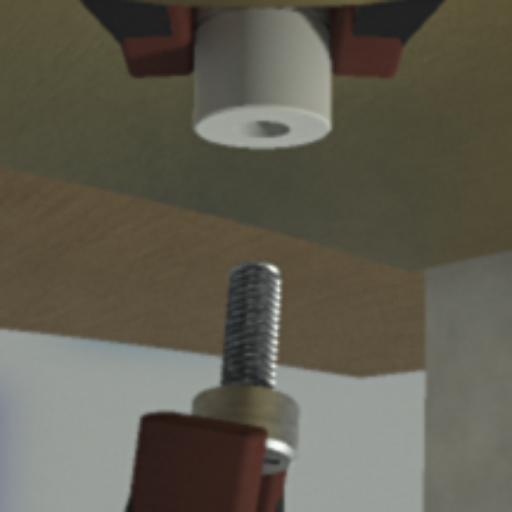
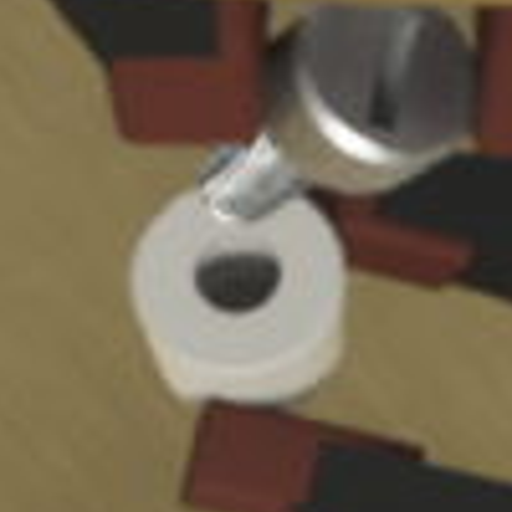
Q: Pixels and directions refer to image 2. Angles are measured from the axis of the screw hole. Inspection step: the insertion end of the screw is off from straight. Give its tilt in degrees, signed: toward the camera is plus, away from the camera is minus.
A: -7°
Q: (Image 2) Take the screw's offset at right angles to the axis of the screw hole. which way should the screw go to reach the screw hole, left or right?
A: left
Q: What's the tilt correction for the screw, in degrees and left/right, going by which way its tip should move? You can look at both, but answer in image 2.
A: 24° right
